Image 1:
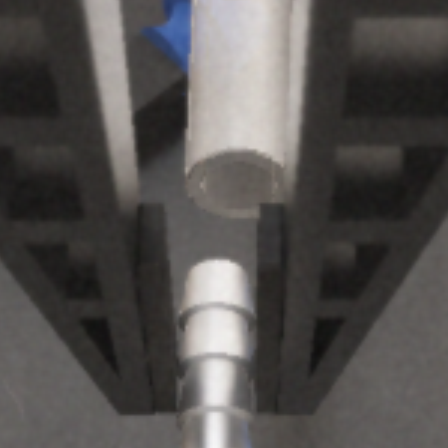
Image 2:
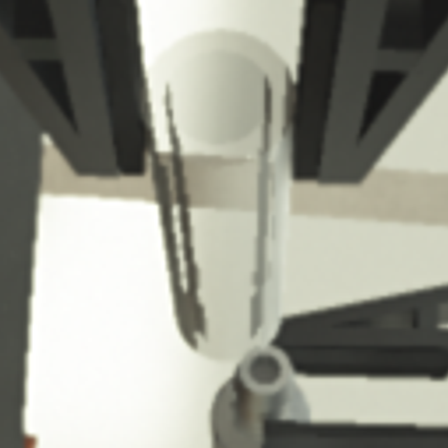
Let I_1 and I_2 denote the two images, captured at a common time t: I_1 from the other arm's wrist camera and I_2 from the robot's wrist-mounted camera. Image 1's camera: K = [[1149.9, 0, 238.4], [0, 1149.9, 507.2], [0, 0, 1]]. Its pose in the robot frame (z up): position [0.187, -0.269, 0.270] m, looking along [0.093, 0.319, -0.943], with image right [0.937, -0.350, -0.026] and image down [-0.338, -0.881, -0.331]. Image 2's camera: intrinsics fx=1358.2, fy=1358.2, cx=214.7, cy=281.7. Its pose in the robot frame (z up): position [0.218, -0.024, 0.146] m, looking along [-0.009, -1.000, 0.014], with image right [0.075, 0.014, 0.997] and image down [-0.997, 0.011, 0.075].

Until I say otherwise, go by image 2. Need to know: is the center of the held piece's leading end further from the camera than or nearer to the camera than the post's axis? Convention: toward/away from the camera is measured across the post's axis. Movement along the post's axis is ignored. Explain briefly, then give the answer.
Image 2: leading end at (227, 310), post at (265, 369)
Image 1: leading end at (239, 186), post at (217, 277)
Let g be the gap along the axis, d the offset away from image 2's camera, and s the offset to the right in image 2
s ≈ -5.1 mm
In image 2 it looks 6.6 mm out along the axis: 0.28 g + 0.96 d + 0.05 s = 6.6
In image 1 it looks 11.0 mm out along the axis: 0.84 g + 0.02 d + 0.55 s = 11.0
Solving: g = 16.4 mm, d = 2.4 mm
Answer: Further

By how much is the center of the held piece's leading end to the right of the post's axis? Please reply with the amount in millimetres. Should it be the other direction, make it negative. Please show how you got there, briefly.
Leading end at (227, 310), post at (265, 369)
Gap along the axis ≈ 16.4 mm
Pushed straight on, it lands at (227, 350)
Its miss has a component of 38.7 px to the left
Scale that way ≈ 7.53 px/mm
Offset = 38.7 / 7.53 = 5.1 mm
Answer: -5.1

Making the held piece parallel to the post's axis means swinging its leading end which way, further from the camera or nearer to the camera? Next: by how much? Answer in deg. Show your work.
If it were straight, the held piece would be seen about 19° from end-on
It's seen about 20° from end-on
Its rear end leans 20 - 19 = 1° further from the camera, so its leading end points nearer to the camera
Answer: Further, 1 degree
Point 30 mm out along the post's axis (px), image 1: (218, 68)
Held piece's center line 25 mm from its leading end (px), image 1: (241, 31)
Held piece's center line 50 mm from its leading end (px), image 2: (219, 119)
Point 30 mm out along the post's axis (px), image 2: (272, 294)
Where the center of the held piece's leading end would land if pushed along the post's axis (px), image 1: (239, 301)

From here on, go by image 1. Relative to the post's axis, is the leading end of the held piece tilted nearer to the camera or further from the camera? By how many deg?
Nearer, 1 degree
